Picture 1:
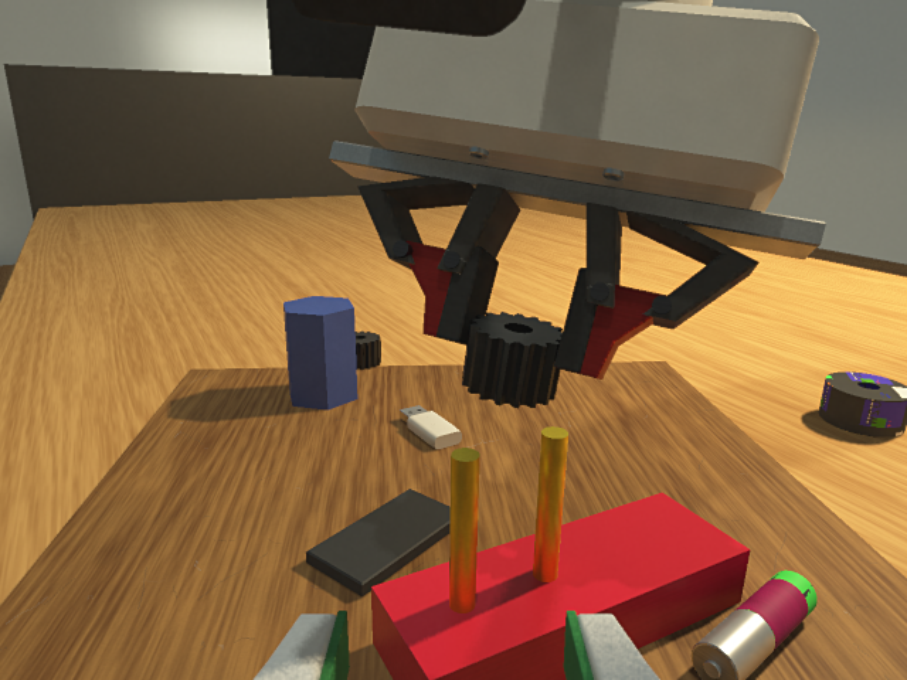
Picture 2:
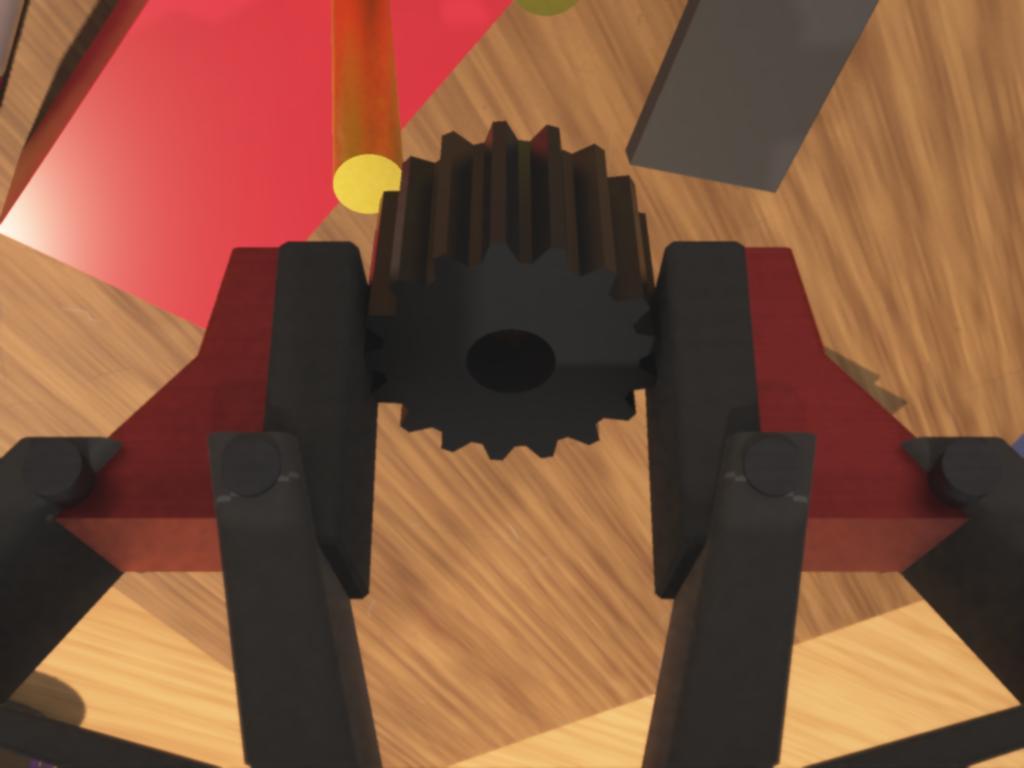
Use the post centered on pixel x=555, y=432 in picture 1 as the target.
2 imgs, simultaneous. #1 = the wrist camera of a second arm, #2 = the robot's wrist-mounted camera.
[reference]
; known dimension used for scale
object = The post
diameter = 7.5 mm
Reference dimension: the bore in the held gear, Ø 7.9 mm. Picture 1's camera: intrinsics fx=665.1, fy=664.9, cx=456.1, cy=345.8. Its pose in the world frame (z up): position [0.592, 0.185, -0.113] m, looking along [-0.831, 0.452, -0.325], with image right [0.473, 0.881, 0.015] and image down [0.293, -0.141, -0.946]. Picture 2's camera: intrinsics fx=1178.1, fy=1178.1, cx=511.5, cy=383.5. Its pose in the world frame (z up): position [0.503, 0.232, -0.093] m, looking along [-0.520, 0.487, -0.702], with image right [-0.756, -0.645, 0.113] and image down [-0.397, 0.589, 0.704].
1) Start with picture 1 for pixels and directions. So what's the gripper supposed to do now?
Swing the held gear's tail end 6° left, pivoting on its leading end. Move the held gear 13 mm right and 2 mm closer to the camera. Then slide it straight on.
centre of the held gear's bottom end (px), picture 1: (508, 386)
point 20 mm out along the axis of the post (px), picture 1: (559, 365)
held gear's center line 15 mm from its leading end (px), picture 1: (517, 336)
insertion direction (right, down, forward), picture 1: [-0.02, 0.95, 0.32]
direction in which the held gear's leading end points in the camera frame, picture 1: [-0.12, 0.93, 0.35]
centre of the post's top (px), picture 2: (369, 184)
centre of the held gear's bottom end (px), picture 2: (511, 236)
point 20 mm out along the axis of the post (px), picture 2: (375, 310)
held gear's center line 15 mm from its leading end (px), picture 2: (511, 342)
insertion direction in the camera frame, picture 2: [-0.11, -0.70, 0.70]
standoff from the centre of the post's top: 12 mm
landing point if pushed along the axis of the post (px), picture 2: (498, 166)
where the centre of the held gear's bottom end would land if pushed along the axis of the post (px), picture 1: (507, 426)
